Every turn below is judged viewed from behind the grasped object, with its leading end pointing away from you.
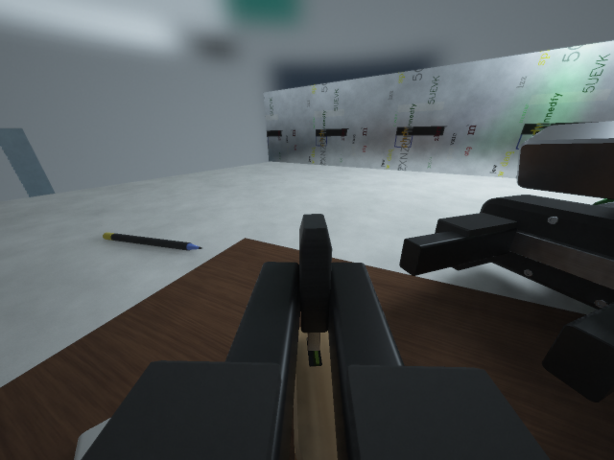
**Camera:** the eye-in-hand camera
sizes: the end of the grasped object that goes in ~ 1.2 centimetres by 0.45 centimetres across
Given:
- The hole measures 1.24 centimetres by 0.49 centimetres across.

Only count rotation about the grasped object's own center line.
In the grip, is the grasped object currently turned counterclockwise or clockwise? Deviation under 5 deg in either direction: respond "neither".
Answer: neither
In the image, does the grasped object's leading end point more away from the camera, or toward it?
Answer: away
